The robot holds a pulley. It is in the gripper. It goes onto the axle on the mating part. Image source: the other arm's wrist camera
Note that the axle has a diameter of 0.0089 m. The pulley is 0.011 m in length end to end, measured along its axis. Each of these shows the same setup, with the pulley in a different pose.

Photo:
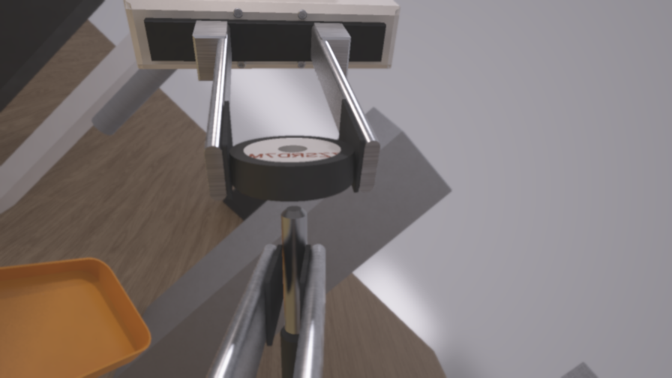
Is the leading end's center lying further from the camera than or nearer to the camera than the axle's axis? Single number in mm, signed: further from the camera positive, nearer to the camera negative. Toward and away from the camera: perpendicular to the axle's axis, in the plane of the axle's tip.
0.0
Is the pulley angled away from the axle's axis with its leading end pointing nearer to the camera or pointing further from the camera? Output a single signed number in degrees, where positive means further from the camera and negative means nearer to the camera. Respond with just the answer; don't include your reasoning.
0
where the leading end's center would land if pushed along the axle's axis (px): (293, 208)

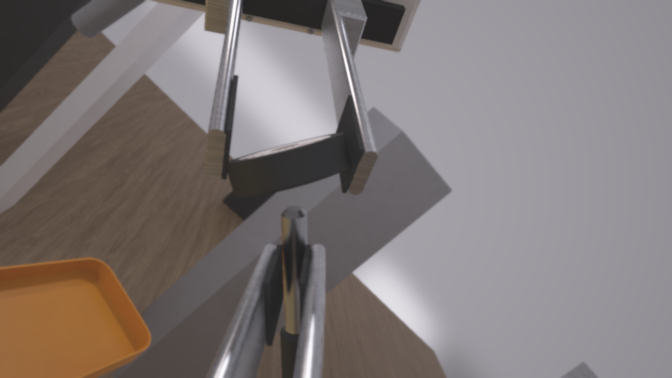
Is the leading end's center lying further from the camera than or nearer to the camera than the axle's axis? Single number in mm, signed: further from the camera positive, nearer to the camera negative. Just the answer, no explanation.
0.2
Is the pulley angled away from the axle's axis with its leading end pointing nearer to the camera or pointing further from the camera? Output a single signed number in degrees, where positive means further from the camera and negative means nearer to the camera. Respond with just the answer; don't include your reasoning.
-11
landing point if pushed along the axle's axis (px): (294, 208)

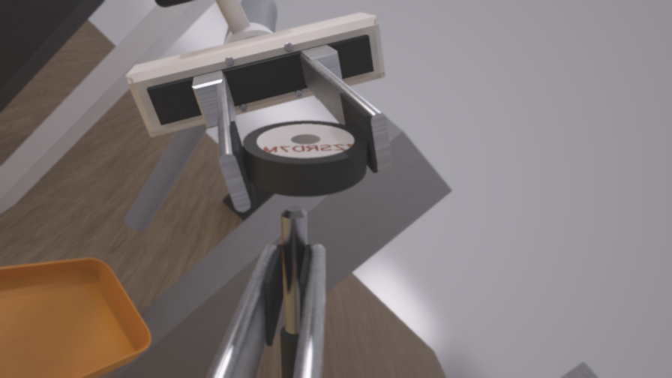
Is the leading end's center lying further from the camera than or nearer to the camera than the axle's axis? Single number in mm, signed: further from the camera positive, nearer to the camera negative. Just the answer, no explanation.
1.2
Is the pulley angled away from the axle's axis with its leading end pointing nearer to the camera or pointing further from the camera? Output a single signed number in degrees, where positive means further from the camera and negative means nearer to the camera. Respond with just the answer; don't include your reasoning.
7
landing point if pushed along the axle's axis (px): (306, 207)
